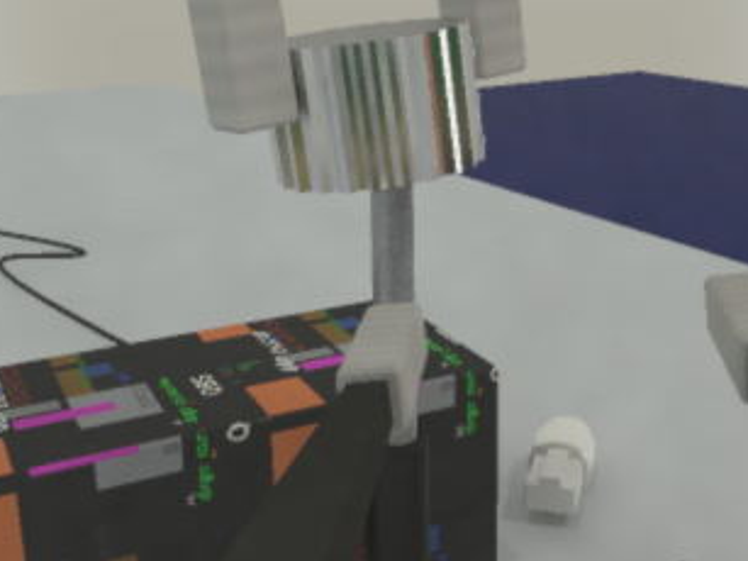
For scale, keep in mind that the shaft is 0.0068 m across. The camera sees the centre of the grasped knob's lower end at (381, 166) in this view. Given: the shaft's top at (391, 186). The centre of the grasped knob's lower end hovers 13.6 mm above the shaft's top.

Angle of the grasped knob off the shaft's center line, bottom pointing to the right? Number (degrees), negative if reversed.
7

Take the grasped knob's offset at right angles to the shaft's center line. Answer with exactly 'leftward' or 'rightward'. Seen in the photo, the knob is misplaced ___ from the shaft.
leftward

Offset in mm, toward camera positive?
48.1 mm

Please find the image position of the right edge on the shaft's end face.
(413, 186)

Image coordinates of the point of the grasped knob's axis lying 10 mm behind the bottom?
(369, 76)

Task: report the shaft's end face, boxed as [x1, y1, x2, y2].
[369, 181, 413, 191]

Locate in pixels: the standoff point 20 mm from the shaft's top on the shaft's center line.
(388, 57)

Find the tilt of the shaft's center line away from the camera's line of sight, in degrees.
77 deg

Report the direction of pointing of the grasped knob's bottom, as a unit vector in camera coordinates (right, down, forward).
[0.11, 0.96, 0.27]

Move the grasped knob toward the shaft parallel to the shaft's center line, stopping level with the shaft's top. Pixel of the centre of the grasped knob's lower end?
(384, 284)

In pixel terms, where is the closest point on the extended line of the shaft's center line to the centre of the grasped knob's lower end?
(389, 99)
